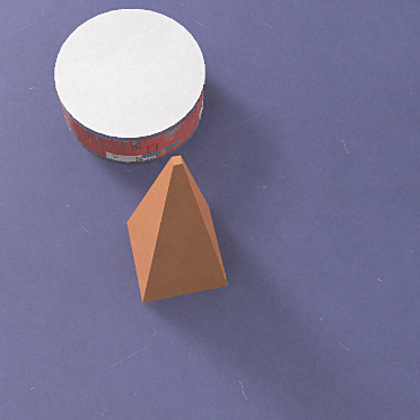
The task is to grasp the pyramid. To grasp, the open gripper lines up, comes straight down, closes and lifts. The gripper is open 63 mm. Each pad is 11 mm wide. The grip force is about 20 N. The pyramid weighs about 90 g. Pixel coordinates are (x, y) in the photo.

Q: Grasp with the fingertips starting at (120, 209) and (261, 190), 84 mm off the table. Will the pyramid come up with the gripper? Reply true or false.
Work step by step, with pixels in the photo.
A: Way in: clear.
The fingers overlap it by 36 mm from their tips.
Width at the pads: 17 mm
Once gripped, the pads press on it about 10° from head-on.
Weight: about 90 g
Center of mass: (176, 234), 3 mm horizontally from the middle of where it's gripped
The pads can hold that.
Answer: true
